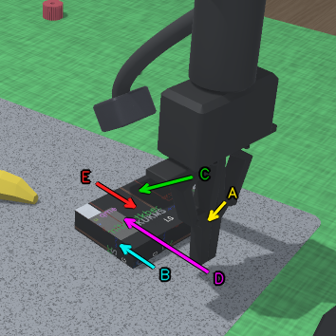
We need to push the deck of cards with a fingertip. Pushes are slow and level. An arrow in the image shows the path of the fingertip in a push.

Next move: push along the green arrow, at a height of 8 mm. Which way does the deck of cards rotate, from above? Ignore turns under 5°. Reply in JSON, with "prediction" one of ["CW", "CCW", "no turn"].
{"prediction": "CCW"}
